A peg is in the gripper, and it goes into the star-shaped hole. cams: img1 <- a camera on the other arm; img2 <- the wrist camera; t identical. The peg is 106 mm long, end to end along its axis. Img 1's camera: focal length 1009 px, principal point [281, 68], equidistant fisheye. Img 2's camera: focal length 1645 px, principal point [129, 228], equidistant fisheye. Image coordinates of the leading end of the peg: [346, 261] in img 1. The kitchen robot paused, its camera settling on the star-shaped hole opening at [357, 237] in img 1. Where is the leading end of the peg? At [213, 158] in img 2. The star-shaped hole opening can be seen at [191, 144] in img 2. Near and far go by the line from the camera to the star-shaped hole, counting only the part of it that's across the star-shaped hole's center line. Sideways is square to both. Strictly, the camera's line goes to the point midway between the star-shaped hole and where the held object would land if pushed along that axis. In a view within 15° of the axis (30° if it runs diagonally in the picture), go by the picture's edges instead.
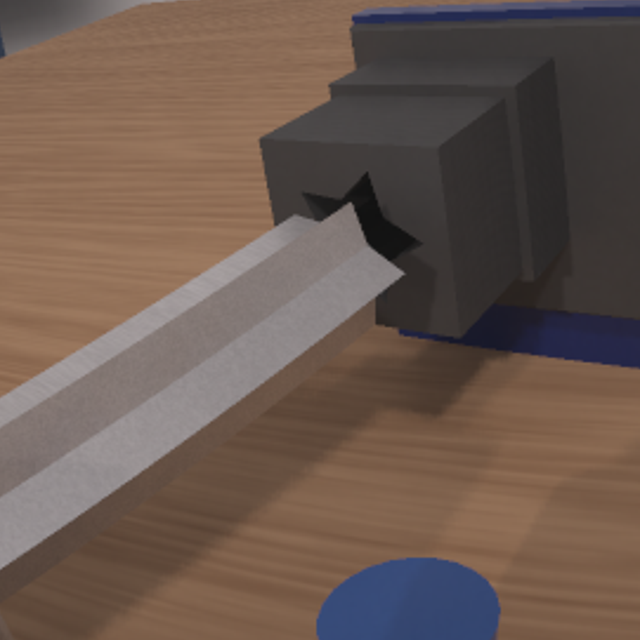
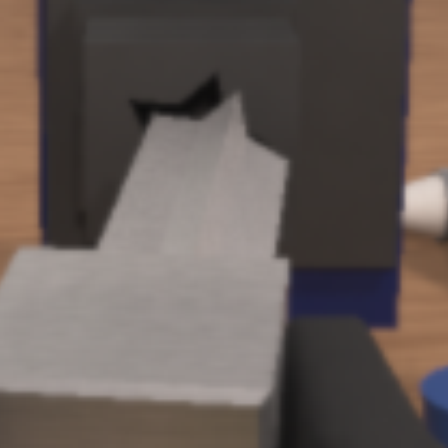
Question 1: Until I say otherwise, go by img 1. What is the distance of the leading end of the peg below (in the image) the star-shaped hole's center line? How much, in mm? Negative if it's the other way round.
1.9
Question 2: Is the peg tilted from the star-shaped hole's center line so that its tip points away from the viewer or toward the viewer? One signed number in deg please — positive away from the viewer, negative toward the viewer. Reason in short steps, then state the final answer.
Tip at [346, 261]
50 mm back along its center line: [85, 441]
If it were straight, that would be at [114, 434]
The difference has a component of 31.0 px away from the viewer
At about 4.17 px/mm, that's 31.0 / 4.17 = 7.4 mm
Its back end leans asin(7.4 / 50) = 9° that way, so its tip points toward the viewer
=> -9
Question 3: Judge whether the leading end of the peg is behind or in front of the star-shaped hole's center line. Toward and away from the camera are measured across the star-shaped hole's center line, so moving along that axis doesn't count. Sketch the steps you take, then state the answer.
Img 1: tip at [346, 261], star-shaped hole at [357, 237]
Img 2: tip at [213, 158], star-shaped hole at [191, 144]
Let g be the gap along the axis, d the offset away from img 1's camera, and s the offset downward in img 1
s ≈ 1.9 mm
In img 1 it looks 3.5 mm out along the axis: 0.66 g + 0.75 d - 0.01 s = 3.5
In img 2 it looks 2.9 mm across the axis (right is positive): -0.89 d + 0.46 s = 2.9
Solving: g = 7.9 mm, d = -2.3 mm
=> In front
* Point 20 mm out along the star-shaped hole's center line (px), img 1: [283, 292]
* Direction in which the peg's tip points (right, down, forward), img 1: [0.67, -0.33, 0.66]
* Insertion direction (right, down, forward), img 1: [0.58, -0.27, 0.77]
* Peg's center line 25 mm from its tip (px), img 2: [197, 216]
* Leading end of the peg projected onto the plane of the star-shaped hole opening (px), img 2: [211, 145]
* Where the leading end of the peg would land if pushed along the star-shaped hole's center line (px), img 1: [373, 239]
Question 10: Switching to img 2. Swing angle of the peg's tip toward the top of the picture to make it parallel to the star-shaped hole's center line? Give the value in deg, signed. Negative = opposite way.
-4
